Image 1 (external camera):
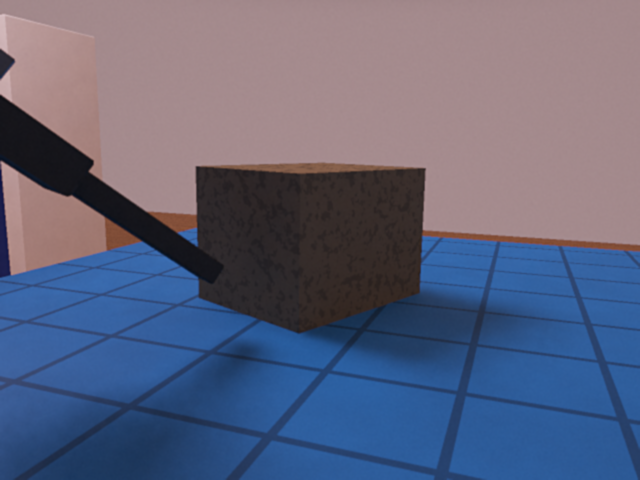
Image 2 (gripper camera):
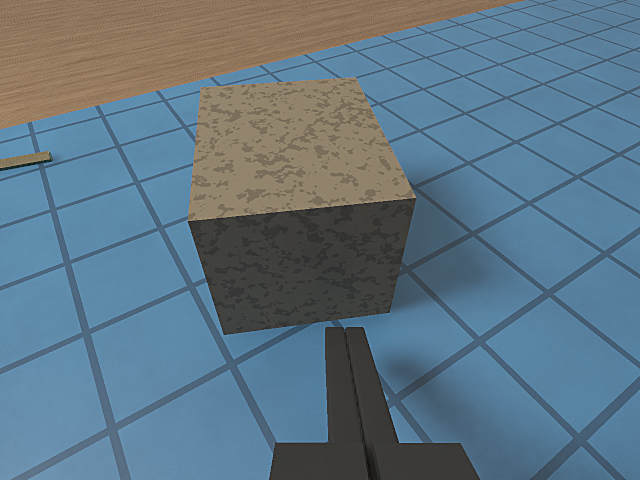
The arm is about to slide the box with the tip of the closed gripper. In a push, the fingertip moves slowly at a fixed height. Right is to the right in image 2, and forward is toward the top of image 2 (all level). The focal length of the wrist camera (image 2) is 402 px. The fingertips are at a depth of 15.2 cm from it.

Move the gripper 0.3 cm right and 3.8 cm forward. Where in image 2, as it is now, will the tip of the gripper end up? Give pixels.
(347, 262)

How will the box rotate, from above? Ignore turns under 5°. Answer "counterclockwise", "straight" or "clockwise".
counterclockwise

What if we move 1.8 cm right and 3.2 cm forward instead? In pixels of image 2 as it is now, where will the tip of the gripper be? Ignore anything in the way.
(381, 272)

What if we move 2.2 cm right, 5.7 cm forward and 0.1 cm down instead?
(385, 234)

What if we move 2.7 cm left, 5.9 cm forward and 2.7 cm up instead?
(278, 183)
